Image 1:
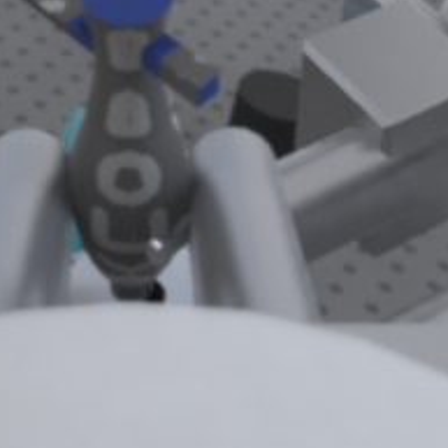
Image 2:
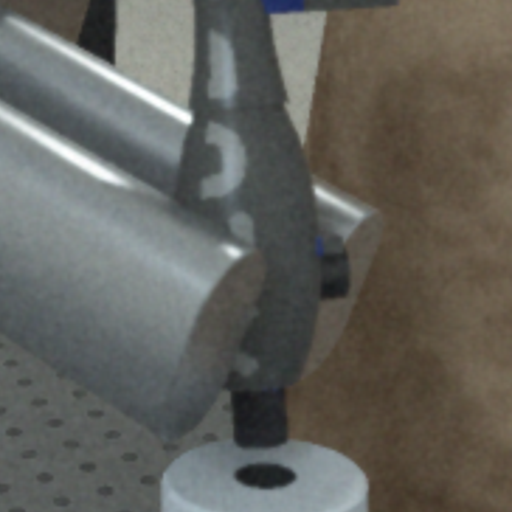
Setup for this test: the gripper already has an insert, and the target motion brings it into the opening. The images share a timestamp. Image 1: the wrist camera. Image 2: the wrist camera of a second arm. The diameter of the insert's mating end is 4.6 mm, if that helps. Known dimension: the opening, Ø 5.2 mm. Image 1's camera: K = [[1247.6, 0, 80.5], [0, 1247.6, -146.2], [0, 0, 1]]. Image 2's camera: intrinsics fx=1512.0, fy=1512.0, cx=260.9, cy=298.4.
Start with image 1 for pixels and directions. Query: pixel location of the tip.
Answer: (131, 286)
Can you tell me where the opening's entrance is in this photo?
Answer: (142, 293)
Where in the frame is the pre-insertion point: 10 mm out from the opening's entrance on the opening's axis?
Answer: (148, 226)
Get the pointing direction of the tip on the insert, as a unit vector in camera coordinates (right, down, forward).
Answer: [0.03, 0.80, 0.60]
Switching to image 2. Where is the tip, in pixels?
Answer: (261, 441)
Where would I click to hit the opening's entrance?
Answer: (265, 475)
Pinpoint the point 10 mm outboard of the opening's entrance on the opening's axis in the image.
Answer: (268, 363)
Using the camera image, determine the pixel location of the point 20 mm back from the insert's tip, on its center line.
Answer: (245, 205)
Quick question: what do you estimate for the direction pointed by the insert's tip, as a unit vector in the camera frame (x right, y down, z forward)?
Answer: [0.07, 0.98, 0.18]
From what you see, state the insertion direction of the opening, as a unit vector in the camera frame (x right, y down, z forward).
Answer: [-0.02, 0.95, 0.31]
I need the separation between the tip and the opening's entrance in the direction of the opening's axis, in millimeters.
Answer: 2.3
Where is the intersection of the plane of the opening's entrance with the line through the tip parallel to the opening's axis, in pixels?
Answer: (261, 467)
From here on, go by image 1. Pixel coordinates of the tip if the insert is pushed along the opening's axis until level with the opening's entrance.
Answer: (129, 301)
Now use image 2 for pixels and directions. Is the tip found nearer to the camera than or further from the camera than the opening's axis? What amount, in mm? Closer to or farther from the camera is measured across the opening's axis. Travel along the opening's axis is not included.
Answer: 1.7 mm further
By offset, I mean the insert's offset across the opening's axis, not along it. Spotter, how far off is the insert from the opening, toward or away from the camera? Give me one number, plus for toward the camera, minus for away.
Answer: -1.7 mm
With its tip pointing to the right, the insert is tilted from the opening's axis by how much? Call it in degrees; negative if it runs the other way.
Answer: +5
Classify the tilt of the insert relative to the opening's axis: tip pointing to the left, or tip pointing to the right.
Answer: Right
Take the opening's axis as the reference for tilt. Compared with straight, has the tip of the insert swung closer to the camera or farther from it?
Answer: closer
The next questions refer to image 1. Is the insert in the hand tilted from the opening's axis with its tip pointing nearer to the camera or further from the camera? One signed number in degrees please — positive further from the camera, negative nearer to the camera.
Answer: +9
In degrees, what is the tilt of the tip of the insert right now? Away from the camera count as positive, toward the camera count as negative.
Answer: +9°
